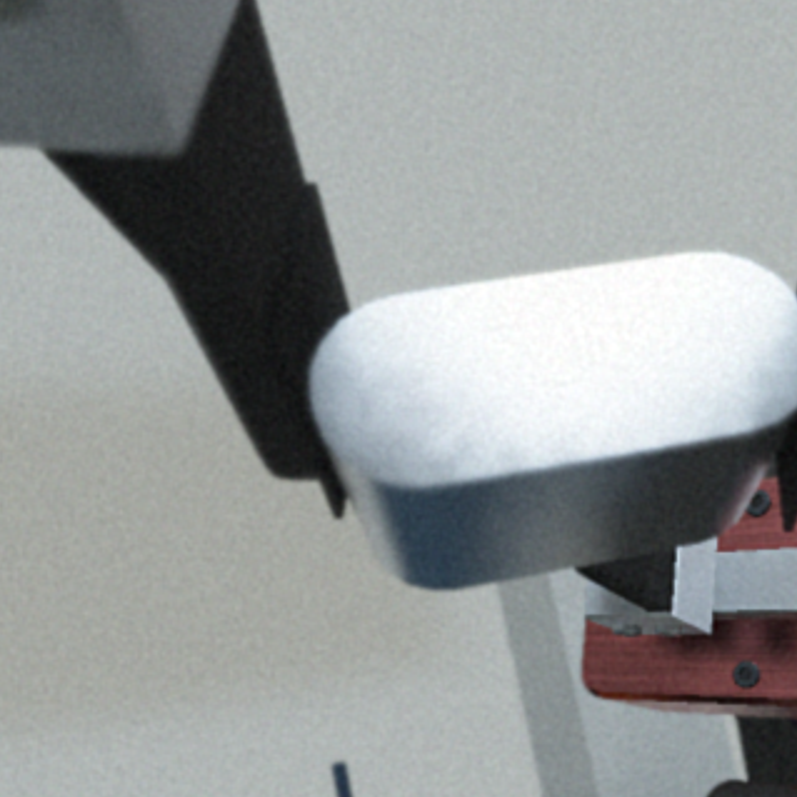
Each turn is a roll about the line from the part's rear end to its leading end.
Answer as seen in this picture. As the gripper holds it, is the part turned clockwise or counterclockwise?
counterclockwise
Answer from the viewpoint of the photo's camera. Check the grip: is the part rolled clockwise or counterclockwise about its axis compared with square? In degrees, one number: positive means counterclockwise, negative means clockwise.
15
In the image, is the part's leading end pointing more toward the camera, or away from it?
away
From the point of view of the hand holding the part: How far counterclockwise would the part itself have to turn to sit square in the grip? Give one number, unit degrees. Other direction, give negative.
-15
